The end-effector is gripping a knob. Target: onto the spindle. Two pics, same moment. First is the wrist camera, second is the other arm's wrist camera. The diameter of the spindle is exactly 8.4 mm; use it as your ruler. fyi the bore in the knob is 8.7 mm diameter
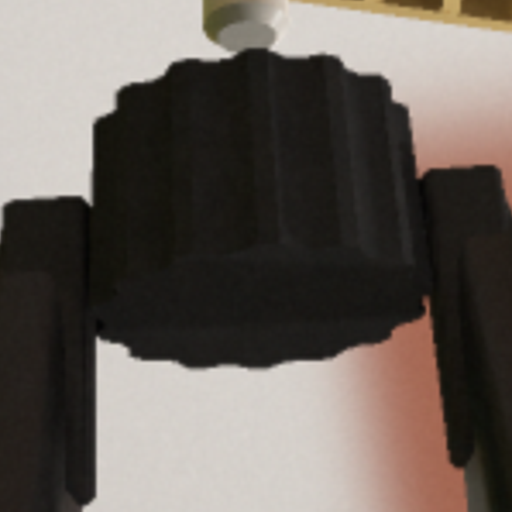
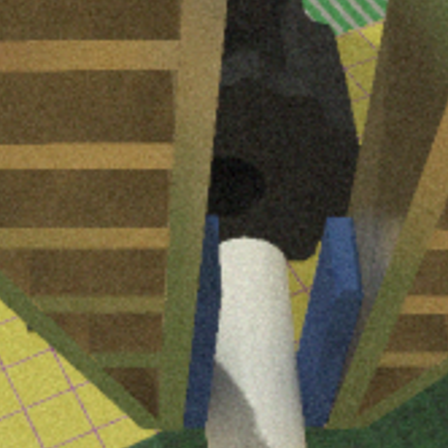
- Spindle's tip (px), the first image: [247, 37]
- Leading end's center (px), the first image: [253, 133]
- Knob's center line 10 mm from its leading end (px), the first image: [259, 231]
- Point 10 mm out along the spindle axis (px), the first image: [252, 127]
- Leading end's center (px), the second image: [223, 187]
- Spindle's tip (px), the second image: [242, 258]
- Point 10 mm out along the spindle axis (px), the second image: [236, 187]
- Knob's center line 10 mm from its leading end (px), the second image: [218, 124]
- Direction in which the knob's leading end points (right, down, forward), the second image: [0.00, 0.78, -0.63]
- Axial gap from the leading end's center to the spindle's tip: 10 mm
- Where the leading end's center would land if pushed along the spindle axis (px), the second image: [228, 258]
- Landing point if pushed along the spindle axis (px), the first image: [248, 45]
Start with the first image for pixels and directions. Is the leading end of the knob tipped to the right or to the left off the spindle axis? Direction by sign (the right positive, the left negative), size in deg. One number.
0
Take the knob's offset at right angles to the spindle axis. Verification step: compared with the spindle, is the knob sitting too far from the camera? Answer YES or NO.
YES
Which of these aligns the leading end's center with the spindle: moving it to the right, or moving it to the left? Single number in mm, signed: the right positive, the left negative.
0
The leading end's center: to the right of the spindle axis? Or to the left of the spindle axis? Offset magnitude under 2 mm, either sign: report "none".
none
